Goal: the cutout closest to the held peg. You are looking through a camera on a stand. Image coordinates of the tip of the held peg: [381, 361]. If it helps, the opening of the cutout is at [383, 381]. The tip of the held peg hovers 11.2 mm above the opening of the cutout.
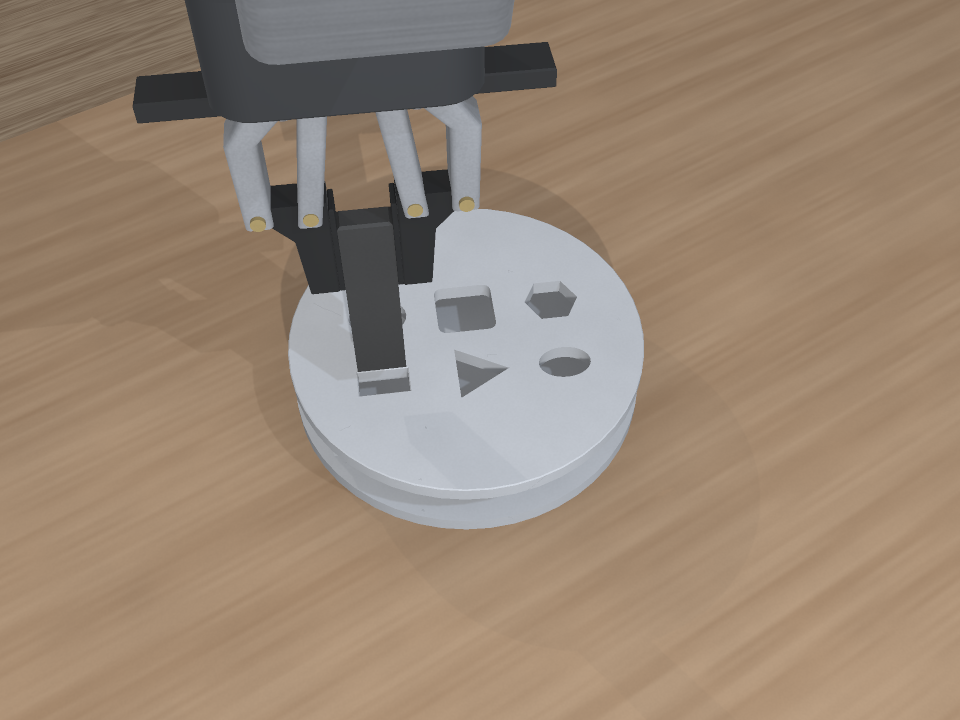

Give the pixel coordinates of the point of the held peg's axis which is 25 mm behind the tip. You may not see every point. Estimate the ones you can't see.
[375, 309]
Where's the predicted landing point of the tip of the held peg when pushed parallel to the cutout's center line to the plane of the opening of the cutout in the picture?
[383, 380]
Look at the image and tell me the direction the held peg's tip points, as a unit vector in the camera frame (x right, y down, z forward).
[0.01, 0.67, 0.74]
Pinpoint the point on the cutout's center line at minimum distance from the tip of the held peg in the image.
[381, 362]
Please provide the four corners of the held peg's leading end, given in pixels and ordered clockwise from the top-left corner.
[359, 356], [402, 351], [403, 366], [360, 371]
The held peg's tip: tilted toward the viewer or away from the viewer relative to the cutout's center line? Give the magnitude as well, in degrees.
Toward, 6 degrees
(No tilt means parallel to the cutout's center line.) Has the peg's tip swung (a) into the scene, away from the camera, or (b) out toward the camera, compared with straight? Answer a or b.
b
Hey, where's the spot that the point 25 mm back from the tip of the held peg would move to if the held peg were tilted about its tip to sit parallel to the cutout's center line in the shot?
[375, 315]
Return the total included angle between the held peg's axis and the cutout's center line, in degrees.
6 degrees
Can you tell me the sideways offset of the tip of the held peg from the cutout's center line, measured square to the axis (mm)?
0 mm
